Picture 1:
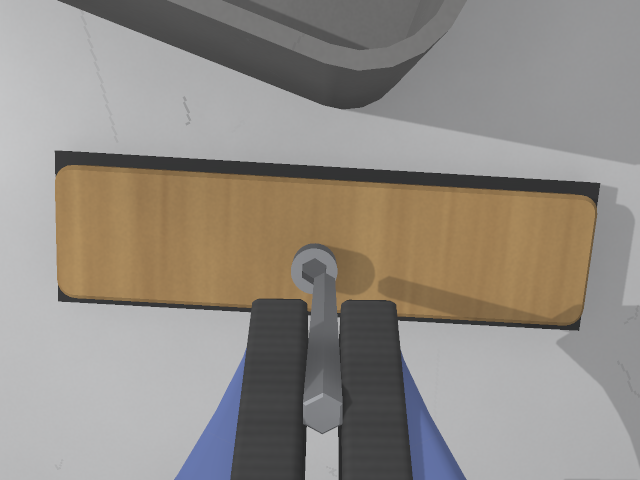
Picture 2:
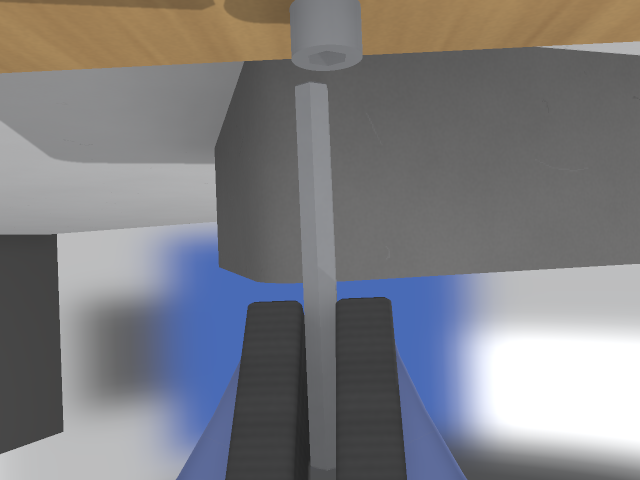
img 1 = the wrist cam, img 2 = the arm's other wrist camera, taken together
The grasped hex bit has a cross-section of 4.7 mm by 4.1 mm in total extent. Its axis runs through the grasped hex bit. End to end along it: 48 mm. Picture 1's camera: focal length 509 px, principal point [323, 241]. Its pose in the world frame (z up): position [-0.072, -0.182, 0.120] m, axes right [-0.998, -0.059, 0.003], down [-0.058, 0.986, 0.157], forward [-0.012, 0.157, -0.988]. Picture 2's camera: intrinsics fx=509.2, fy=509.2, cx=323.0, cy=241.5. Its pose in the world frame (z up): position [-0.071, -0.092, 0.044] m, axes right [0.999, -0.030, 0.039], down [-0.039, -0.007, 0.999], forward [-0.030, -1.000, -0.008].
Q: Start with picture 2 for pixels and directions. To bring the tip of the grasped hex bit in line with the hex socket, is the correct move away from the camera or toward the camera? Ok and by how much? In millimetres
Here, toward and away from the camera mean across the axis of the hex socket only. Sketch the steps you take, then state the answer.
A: Picture 2: leading end at [311, 86], hex socket at [327, 58]
Picture 1: leading end at [324, 283], hex socket at [314, 271]
Let g be the gap along the axis, d the offset away from picture 2's camera, and s the offset to the right in picture 2
s ≈ -2.2 mm
In picture 2 it looks 3.3 mm out along the axis: 0.94 g + 0.35 d + 0.01 s = 3.3
In picture 1 it looks 2.2 mm out along the axis: 0.21 g - 0.98 d - 0.01 s = 2.2
Solving: g = 4.0 mm, d = -1.4 mm
Final answer: 1.4 mm away
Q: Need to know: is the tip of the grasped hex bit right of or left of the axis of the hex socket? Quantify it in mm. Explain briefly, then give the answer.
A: Leading end at [311, 86], hex socket at [327, 58]
Gap along the axis ≈ 4.1 mm
Pushed straight in, it lands at [310, 55]
Its miss has a component of 16.7 px left
Scale that way ≈ 7.59 px/mm
Offset = 16.7 / 7.59 = 2.2 mm
Final answer: 2.2 mm left
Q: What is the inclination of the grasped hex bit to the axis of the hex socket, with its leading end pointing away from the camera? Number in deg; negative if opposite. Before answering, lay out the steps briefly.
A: Leading end at [311, 86]
30 mm back along its center line: [321, 318]
If it were straight, that would be at [320, 316]
The difference has a component of 1.4 px toward the camera
At about 1.1 px/mm, that's 1.4 / 1.1 = 1.3 mm
Its back end leans asin(1.3 / 30) = 2° that way, so its leading end points away from the camera
Final answer: 2
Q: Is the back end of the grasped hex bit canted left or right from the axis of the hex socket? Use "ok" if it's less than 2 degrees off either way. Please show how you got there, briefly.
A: Leading end at [311, 86]
30 mm back along its center line: [321, 318]
If it were straight, that would be at [320, 316]
The difference has a component of 1.2 px right
At about 7.78 px/mm, that's 1.2 / 7.78 = 0.2 mm
Its back end leans asin(0.2 / 30) = 0° that way
Final answer: ok
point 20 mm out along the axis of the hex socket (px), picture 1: [312, 297]
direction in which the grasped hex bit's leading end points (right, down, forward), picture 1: [0.01, -0.20, 0.98]
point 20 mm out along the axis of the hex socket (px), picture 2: [332, 208]
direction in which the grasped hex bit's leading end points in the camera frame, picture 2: [-0.04, -1.00, 0.05]
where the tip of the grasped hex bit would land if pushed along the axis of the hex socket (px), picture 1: [324, 278]
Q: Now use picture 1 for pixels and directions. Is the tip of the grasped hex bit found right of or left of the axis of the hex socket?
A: right
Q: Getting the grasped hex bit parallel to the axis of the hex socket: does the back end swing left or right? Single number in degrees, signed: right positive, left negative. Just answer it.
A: 1
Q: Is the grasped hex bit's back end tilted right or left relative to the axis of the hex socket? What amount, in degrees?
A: 1 degree left
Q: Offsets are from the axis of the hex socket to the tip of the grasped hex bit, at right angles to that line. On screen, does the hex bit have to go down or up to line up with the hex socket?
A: Up
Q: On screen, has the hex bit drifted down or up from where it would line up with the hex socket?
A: Down
